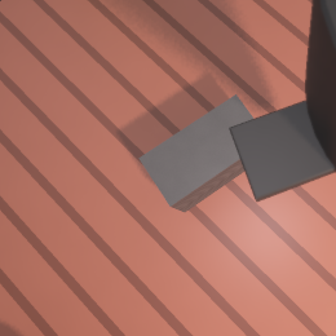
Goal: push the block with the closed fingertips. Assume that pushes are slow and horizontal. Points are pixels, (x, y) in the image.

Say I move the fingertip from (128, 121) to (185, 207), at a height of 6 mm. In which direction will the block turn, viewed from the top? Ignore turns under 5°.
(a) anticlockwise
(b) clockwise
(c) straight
a
